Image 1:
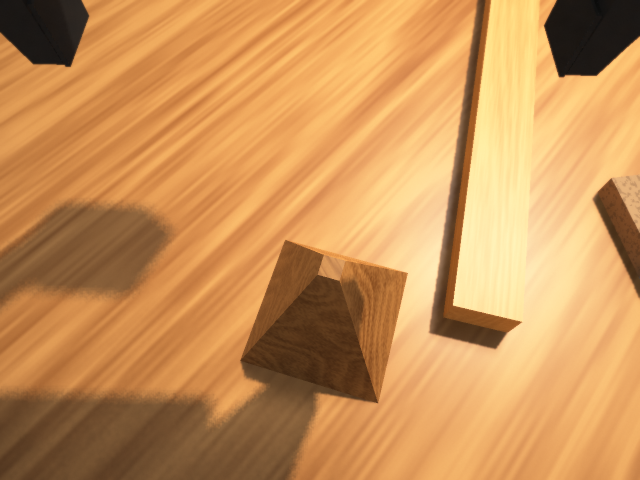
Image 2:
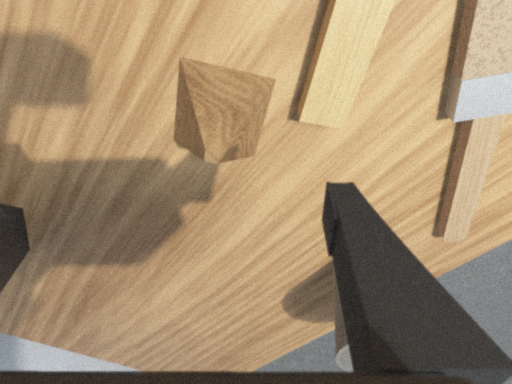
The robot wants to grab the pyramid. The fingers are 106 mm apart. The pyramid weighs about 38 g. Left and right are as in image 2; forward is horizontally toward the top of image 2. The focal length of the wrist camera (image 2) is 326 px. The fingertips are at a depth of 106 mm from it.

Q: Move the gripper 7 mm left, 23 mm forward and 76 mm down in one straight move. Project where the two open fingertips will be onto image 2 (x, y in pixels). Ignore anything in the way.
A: [59, 58] and [290, 49]

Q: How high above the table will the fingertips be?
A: 39 mm

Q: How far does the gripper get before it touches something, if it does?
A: All the way

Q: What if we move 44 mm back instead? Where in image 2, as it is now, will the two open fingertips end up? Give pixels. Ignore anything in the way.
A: [54, 282] and [308, 280]
